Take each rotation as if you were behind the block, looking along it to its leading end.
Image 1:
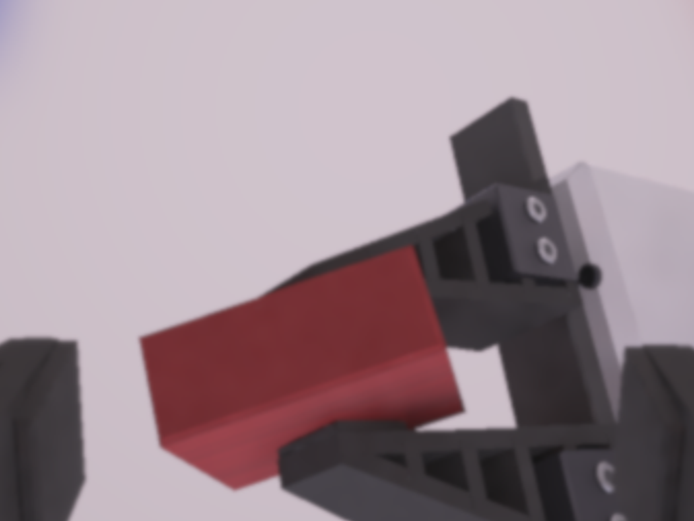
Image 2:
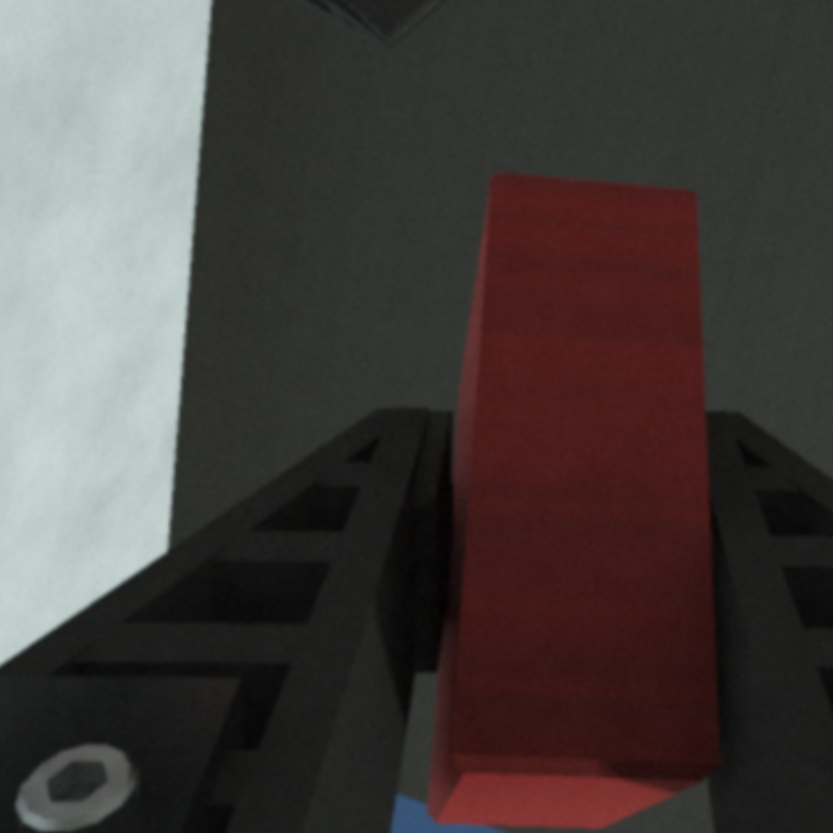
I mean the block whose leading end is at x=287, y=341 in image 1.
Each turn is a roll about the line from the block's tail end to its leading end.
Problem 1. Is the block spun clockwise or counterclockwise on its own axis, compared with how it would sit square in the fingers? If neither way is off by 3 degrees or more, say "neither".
Clockwise
